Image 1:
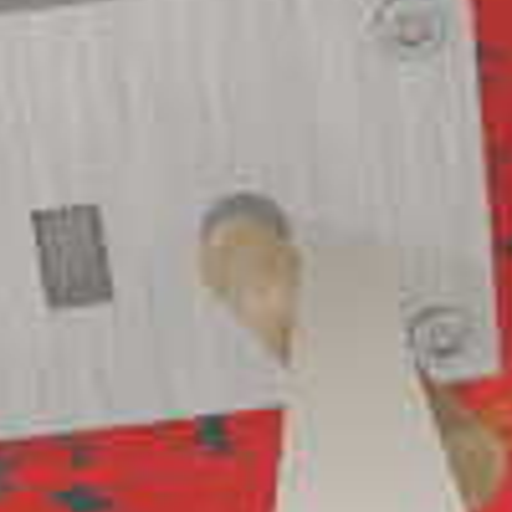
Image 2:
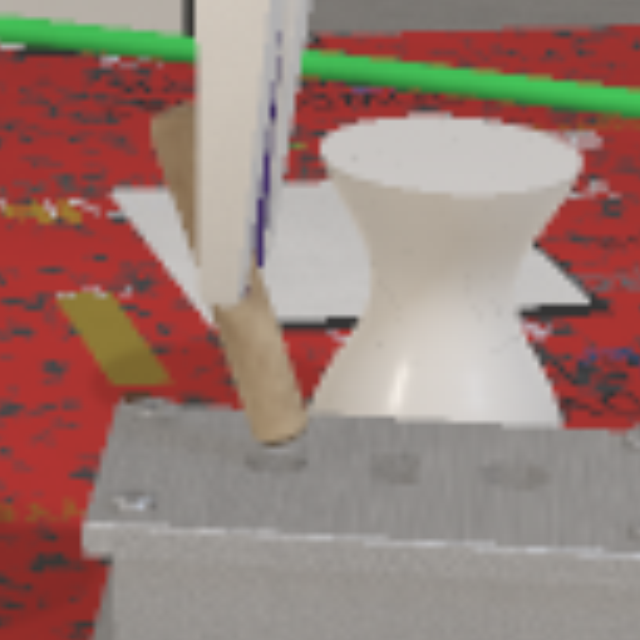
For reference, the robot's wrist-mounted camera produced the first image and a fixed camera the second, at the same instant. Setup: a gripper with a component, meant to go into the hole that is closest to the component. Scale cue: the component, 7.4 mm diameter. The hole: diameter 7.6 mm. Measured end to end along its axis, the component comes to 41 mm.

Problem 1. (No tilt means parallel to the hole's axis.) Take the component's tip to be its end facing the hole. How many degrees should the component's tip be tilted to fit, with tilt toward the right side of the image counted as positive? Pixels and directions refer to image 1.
20°
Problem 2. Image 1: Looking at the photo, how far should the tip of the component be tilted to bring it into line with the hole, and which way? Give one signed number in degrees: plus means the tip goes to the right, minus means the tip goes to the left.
20°
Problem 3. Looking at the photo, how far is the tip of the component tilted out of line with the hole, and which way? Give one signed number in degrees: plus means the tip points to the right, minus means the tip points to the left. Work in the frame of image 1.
-20°
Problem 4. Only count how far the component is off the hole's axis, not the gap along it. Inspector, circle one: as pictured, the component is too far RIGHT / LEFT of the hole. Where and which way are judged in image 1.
Left
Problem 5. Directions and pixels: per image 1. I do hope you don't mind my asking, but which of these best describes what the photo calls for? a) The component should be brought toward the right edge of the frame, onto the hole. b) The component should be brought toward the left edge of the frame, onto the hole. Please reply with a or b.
a
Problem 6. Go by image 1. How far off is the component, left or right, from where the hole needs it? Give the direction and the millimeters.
1.2 mm left
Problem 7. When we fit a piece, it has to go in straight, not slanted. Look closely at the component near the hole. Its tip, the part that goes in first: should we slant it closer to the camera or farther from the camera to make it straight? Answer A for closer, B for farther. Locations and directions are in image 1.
B
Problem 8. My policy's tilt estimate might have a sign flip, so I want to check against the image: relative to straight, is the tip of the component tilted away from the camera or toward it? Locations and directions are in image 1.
The tip is tilted toward the camera.
